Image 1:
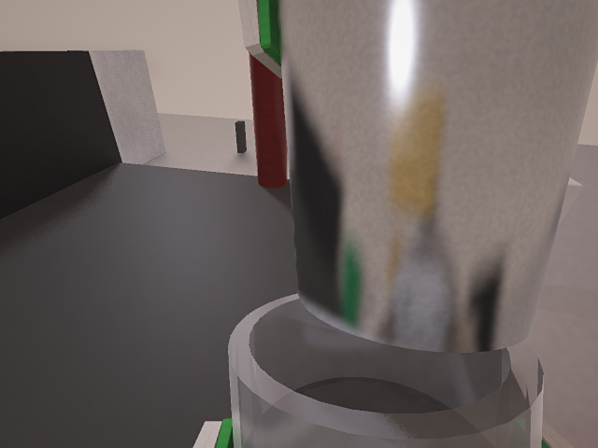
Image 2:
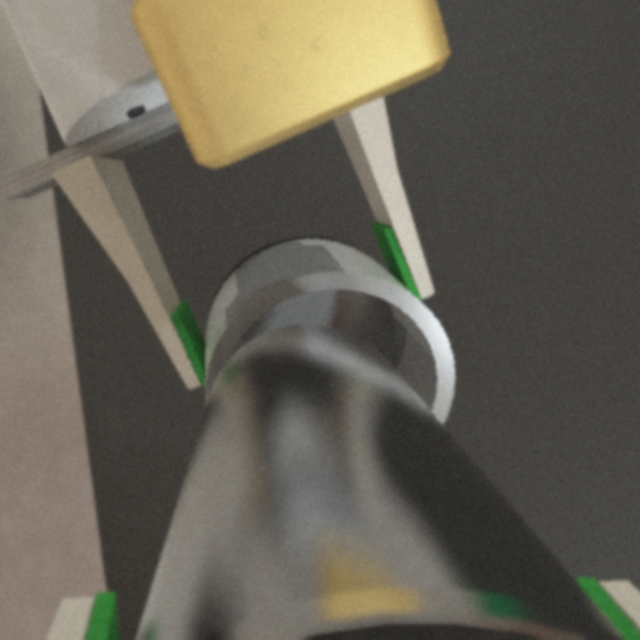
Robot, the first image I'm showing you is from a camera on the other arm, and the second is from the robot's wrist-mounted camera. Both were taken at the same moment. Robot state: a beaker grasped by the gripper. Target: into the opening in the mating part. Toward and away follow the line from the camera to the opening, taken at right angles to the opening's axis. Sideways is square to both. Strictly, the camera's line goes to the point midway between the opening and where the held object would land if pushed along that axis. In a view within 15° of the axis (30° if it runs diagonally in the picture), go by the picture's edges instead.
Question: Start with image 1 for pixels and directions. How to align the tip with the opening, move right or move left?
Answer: Left

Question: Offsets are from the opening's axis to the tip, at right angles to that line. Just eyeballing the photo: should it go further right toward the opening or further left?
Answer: It should go further left.

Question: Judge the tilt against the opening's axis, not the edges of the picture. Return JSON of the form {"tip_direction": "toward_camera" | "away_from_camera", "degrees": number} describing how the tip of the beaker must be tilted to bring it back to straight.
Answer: {"tip_direction": "toward_camera", "degrees": 2.3}

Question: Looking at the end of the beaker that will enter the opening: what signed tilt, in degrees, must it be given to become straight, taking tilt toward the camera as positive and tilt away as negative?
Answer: 2.3°

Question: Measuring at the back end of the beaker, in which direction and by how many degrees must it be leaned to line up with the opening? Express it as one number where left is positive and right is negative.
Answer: +3.5°

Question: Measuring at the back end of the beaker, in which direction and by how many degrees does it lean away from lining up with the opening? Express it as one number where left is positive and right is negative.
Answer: -3.5°
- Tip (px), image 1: [400, 293]
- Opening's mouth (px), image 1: [366, 327]
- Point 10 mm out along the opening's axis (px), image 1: [365, 284]
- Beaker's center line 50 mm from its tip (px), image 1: [415, 47]
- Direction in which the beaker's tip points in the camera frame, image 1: [-0.01, 0.99, 0.13]
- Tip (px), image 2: [306, 417]
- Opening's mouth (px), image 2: [330, 391]
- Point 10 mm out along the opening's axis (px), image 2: [340, 414]
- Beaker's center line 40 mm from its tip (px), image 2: [337, 563]
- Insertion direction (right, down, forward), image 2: [-0.04, -0.24, 0.97]
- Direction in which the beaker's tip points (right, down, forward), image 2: [0.03, -0.21, 0.98]
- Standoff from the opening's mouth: 0.0082 m
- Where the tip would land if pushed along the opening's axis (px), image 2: [300, 397]
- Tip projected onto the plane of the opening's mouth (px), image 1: [401, 329]
